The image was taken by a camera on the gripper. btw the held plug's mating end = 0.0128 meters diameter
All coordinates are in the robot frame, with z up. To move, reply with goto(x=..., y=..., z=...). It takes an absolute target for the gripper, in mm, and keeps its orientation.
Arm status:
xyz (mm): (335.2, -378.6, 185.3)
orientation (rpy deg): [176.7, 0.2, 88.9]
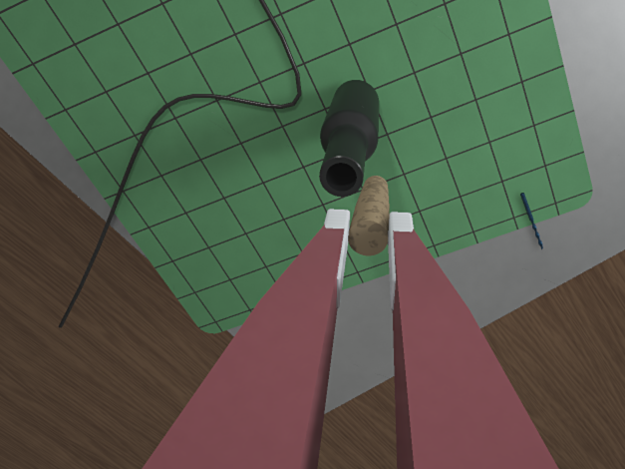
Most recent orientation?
[176.7, 0.2, 88.9]
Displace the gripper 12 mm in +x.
goto(x=347.2, y=-378.6, z=185.3)
